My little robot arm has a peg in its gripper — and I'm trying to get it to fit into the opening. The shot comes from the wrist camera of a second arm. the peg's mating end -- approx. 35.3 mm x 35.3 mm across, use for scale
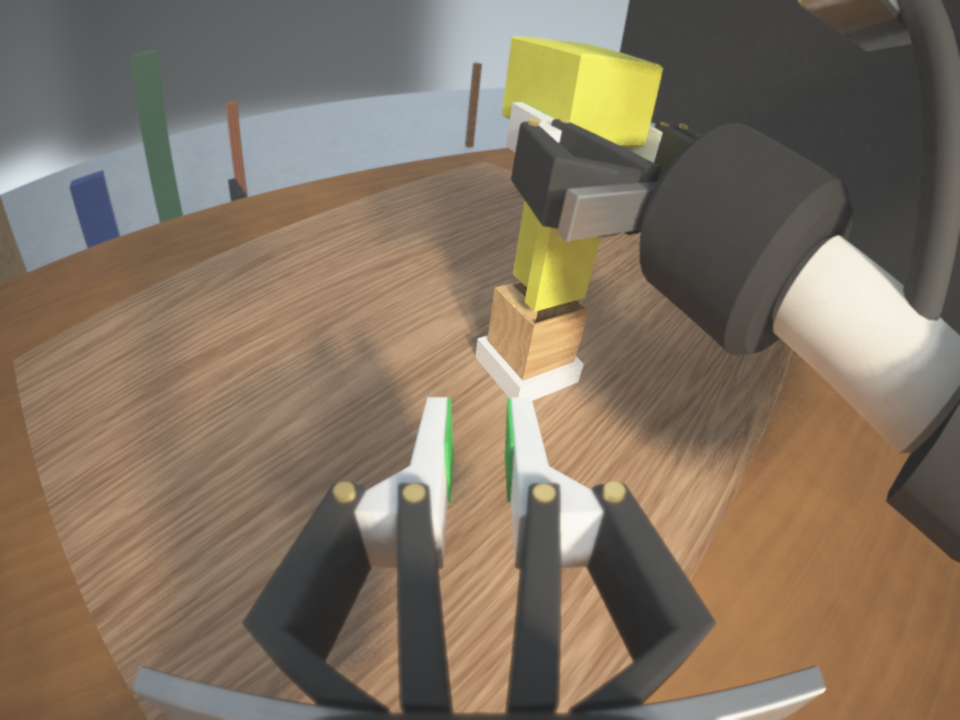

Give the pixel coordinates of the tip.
(541, 288)

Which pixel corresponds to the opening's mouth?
(542, 297)

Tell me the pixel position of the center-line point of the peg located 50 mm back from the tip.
(557, 209)

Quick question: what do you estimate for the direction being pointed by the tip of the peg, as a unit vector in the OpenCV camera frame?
[-0.10, 0.74, 0.67]

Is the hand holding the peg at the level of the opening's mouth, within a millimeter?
no

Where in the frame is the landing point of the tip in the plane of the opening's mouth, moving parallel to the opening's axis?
(539, 297)

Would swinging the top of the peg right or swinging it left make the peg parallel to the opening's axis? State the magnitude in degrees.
0 degrees

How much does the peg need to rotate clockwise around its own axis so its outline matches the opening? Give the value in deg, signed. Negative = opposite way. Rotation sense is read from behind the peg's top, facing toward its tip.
-1
